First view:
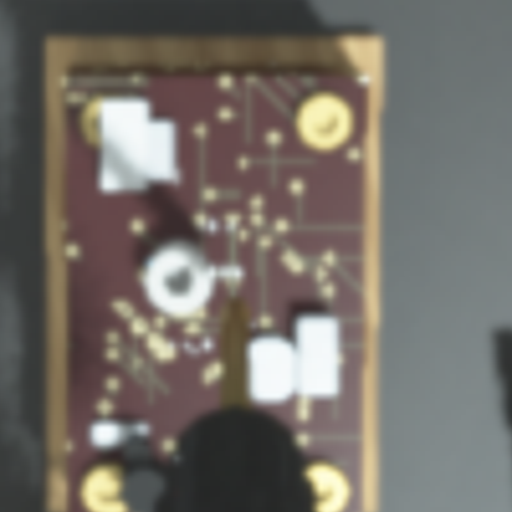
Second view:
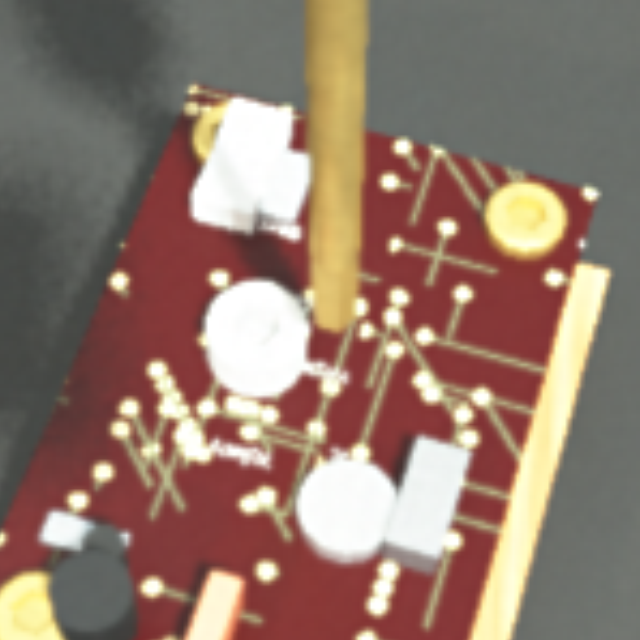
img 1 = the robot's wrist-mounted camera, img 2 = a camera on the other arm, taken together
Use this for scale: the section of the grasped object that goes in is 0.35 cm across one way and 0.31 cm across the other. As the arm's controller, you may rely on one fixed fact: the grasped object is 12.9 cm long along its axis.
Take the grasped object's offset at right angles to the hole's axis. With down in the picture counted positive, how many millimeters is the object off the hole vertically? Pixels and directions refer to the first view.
1.9 mm
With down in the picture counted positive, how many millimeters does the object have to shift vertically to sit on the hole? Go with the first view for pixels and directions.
-1.9 mm
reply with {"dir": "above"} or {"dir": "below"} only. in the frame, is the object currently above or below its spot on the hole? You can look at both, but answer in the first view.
{"dir": "below"}
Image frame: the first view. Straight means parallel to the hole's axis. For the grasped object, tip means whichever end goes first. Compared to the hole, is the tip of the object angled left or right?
Right.
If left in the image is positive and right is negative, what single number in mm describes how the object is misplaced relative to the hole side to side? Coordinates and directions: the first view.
-6.7 mm
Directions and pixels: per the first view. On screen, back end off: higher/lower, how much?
Lower, 3°
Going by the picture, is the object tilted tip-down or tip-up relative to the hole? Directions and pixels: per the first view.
tip-up
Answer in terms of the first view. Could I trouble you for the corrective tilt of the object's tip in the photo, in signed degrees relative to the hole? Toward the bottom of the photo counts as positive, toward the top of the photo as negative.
+3°
